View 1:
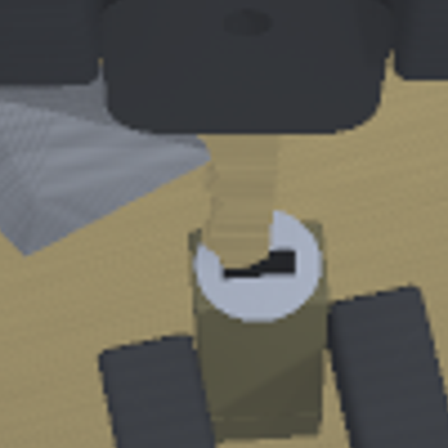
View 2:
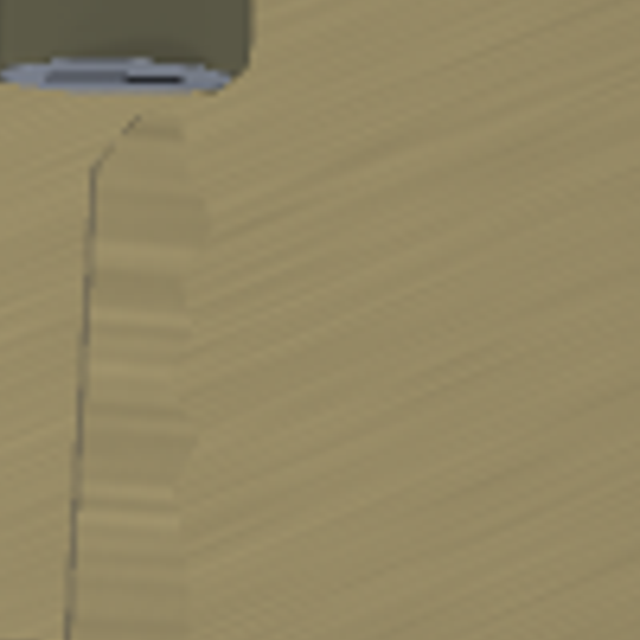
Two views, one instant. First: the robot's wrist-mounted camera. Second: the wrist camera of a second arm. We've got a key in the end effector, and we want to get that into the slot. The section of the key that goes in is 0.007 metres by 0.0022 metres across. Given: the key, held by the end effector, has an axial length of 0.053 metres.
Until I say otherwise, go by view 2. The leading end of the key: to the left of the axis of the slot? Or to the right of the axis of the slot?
Right

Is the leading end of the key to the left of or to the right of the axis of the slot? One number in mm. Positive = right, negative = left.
2
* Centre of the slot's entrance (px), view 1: [258, 264]
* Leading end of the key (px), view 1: [233, 258]
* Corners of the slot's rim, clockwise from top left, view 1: [219, 253], [294, 248], [296, 274], [221, 279]
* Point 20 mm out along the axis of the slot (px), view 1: [256, 170]
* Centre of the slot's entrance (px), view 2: [114, 77]
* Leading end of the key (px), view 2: [158, 117]
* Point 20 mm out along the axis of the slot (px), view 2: [106, 432]
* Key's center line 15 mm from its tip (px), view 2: [143, 382]
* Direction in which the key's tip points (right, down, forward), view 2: [0.06, -1.00, 0.07]
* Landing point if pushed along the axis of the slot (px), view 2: [158, 78]
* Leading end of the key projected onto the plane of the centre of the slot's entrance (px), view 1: [234, 267]
